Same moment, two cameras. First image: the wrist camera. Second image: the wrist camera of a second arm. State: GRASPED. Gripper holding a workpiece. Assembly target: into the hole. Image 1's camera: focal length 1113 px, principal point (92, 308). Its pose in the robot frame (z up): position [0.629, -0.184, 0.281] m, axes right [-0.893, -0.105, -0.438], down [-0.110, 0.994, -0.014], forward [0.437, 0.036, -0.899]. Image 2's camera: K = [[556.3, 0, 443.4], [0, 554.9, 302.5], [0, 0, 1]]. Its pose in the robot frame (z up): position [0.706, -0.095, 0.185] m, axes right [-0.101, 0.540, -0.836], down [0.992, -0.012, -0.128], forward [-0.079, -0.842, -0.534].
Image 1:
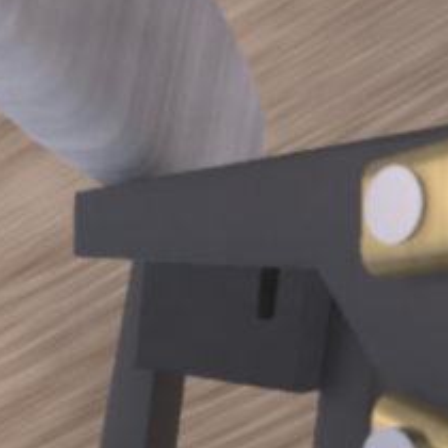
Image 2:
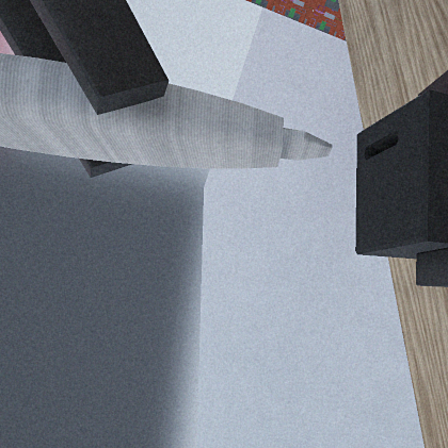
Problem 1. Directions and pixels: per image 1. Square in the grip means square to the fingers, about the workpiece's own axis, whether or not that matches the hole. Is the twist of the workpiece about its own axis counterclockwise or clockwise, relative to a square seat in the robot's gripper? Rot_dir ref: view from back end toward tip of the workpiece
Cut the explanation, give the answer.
clockwise

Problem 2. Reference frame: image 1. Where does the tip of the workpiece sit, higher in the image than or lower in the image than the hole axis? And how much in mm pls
9.5 mm higher

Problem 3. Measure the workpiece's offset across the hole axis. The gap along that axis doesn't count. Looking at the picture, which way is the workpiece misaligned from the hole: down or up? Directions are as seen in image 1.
Up

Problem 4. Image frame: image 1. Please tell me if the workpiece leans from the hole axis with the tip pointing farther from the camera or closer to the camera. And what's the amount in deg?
1 degree farther

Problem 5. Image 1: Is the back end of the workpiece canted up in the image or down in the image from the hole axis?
up

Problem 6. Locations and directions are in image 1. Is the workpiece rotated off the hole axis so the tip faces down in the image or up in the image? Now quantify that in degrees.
14 degrees down

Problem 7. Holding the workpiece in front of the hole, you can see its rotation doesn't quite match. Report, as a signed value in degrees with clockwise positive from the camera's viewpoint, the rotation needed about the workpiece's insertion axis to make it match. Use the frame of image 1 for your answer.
+2 degrees

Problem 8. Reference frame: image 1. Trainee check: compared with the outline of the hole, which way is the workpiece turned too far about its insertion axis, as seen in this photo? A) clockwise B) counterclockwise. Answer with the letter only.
B
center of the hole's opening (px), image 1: (270, 268)
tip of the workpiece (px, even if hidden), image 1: (262, 189)
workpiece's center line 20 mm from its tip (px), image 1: (198, 127)
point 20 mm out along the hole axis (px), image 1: (199, 261)
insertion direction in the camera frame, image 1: [0.54, 0.01, 0.84]
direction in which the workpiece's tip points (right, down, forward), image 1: [0.47, 0.24, 0.85]
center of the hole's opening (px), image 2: (380, 145)
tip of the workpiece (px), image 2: (329, 150)
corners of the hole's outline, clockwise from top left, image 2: (364, 147), (398, 129), (398, 143), (364, 160)
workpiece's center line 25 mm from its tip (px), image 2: (185, 130)
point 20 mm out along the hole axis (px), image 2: (270, 124)
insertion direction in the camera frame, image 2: [0.83, 0.02, 0.56]
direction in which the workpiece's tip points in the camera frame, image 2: [0.94, 0.05, 0.34]
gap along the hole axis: 5.9 mm
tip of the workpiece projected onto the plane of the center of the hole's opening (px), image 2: (358, 155)
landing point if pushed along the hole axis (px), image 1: (281, 194)

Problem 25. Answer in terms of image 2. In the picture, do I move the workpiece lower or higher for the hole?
Move it higher in the picture.

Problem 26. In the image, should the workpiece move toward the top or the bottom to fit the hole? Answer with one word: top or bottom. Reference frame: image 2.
top

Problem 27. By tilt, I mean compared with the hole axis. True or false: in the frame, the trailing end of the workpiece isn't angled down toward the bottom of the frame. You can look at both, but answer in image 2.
False

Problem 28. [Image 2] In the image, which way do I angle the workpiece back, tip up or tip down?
Tip down
